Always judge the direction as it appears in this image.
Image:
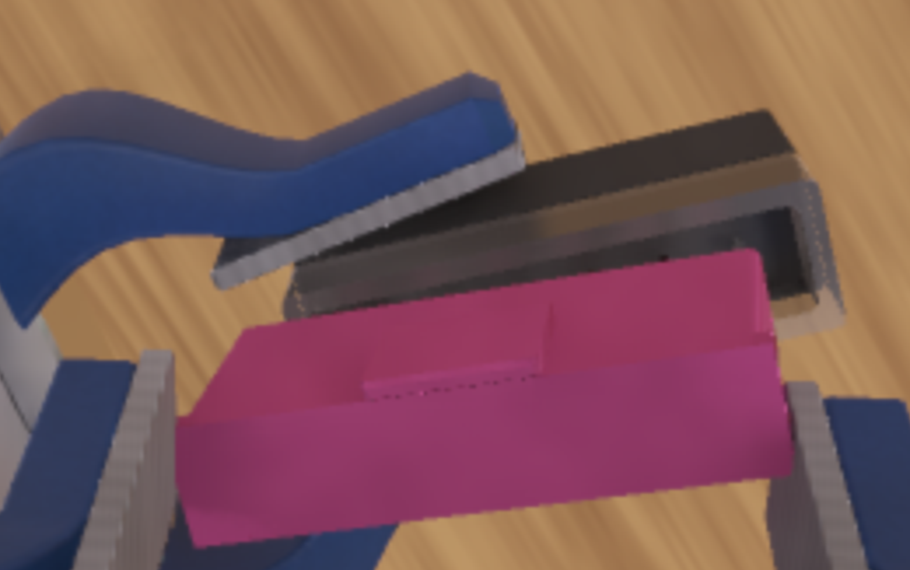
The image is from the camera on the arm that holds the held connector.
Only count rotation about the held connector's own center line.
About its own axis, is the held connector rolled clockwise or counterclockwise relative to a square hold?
Counterclockwise
